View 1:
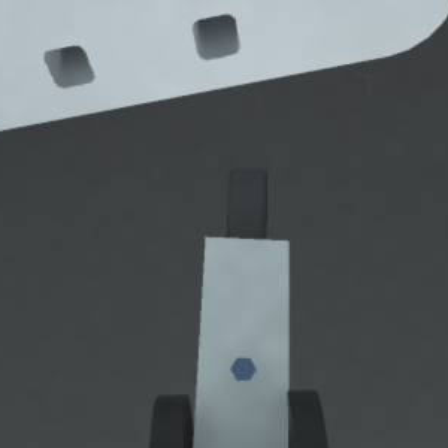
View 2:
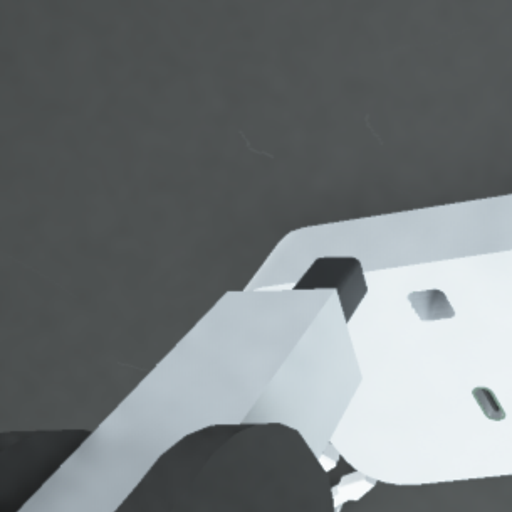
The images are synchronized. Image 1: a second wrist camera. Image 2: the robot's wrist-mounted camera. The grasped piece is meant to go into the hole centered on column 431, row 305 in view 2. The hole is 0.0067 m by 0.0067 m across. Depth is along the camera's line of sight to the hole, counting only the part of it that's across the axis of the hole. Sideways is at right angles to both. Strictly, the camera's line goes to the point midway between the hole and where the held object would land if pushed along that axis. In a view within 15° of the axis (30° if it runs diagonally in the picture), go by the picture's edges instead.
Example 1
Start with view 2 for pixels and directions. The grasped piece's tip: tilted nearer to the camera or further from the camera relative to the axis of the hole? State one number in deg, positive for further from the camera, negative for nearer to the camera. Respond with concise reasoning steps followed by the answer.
If it were straight, the grasped piece would be seen about 46° from end-on
It's seen about 35° from end-on
Its rear end leans 46 - 35 = 11° nearer to the camera, so its tip points further from the camera
=> 11
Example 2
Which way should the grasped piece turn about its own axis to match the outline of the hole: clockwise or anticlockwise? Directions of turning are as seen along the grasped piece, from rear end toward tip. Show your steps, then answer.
Across its tip, its midline runs from (319, 276) to (365, 275)
Matched to the hole, that would run from (320, 280) to (363, 271)
So it's rolled about 12° clockwise
=> anticlockwise
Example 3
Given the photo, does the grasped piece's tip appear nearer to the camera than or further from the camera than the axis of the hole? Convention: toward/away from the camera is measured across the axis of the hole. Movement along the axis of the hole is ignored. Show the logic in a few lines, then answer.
View 2: tip at (342, 275), hole at (431, 305)
View 1: tip at (248, 179), hole at (216, 38)
Let g be the gap along the axis, d the offset away from view 2's camera, and s the offset to the right in view 2
s ≈ -13.2 mm
In view 2 it looks 0.6 mm out along the axis: 0.72 g + 0.69 d + 0.05 s = 0.6
In view 1 it looks 21.2 mm out along the axis: 0.53 g - 0.67 d - 0.52 s = 21.2
Solving: g = 12.7 mm, d = -11.4 mm
=> nearer
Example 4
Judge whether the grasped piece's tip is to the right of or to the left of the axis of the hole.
left
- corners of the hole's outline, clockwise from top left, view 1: (190, 21), (234, 12), (241, 53), (199, 61)
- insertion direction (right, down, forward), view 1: [-0.05, -0.85, 0.53]
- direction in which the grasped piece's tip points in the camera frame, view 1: [0.04, -0.93, 0.37]
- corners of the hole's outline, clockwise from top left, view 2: (404, 293), (441, 288), (457, 317), (421, 322)
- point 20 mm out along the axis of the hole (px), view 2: (392, 395)
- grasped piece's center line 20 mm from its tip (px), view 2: (283, 358)
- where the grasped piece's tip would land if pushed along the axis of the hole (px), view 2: (373, 223)
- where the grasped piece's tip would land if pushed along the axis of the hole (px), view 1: (243, 128)
